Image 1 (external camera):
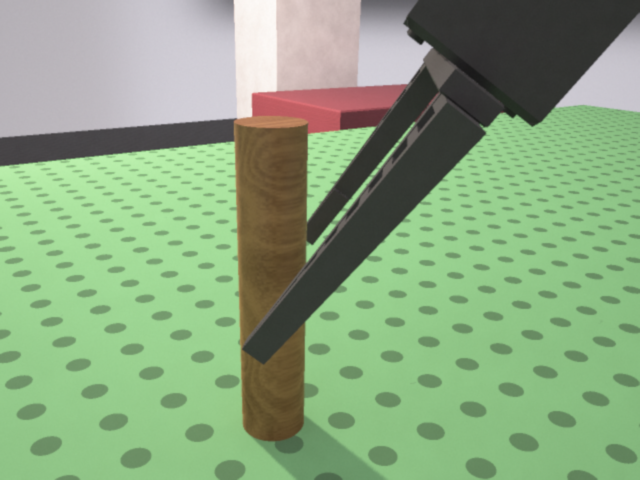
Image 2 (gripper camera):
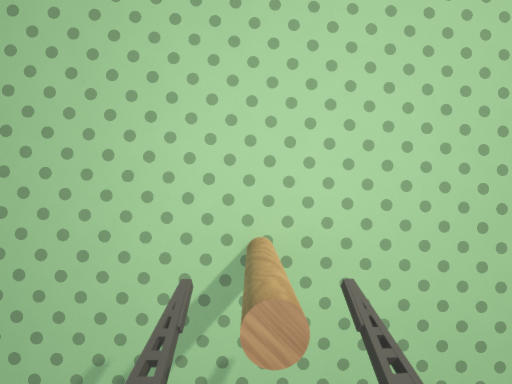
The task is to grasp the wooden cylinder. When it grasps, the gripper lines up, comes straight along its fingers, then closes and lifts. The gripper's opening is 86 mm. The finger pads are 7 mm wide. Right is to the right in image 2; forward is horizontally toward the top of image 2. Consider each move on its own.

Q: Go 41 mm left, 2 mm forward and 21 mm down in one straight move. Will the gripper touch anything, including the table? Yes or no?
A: Yes

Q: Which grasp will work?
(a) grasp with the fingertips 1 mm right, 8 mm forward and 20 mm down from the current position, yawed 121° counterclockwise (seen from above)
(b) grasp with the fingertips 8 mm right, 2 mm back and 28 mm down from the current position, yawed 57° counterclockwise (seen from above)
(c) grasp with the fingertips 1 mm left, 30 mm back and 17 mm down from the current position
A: (a)

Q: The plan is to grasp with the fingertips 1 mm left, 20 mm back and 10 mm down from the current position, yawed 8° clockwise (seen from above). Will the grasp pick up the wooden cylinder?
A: No

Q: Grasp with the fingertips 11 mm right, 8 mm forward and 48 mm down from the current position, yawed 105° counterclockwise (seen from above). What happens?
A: It slips out as the fingers close.

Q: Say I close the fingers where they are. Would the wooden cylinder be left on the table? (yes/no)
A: no

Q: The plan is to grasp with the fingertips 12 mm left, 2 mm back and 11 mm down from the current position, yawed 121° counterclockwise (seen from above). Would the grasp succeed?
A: Yes

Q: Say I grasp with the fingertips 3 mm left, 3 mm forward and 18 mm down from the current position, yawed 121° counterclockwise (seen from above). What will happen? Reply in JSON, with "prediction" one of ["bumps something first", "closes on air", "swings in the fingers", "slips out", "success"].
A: {"prediction": "success"}

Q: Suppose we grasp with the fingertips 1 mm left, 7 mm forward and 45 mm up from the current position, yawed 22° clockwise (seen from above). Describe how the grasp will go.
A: It's held firmly, and lifts cleanly.

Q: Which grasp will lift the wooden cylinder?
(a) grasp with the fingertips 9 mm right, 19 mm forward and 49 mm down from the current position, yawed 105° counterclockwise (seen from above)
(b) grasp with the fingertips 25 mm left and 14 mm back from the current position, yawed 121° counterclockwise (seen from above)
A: (b)
